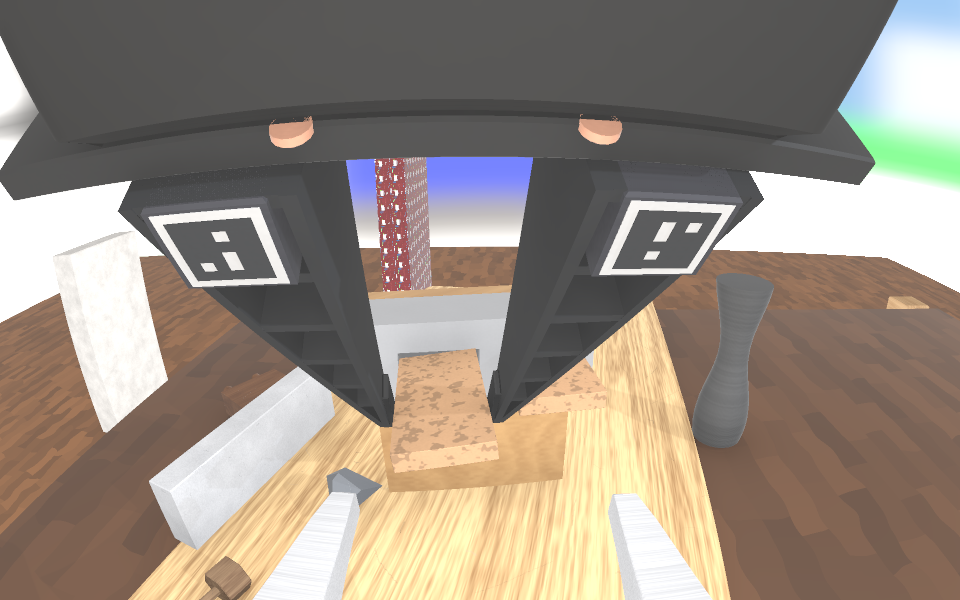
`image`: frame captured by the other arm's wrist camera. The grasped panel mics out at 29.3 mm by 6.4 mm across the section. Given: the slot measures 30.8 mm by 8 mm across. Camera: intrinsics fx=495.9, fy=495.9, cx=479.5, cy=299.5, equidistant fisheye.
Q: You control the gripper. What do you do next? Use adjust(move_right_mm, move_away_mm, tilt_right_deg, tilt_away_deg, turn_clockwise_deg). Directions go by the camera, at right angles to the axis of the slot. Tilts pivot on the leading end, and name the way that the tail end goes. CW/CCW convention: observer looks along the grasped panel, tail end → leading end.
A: adjust(0.1, 0.4, 0, 1, 5)

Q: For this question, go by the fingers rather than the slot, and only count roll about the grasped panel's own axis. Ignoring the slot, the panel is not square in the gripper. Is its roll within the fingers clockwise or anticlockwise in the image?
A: Anticlockwise

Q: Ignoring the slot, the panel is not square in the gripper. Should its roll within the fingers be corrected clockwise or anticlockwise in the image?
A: Clockwise
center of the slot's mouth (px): [438, 361]
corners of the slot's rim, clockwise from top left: [398, 354], [478, 349], [478, 368], [399, 372]
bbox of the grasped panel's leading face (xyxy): [399, 347, 477, 373]
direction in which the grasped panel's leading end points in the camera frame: [-0.10, -0.31, 0.94]
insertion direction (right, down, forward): [-0.10, -0.33, 0.94]

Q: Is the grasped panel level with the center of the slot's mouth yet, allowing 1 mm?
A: yes
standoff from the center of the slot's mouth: 0.3 mm
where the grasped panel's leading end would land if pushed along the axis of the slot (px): [438, 360]
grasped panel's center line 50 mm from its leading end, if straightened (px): [442, 435]
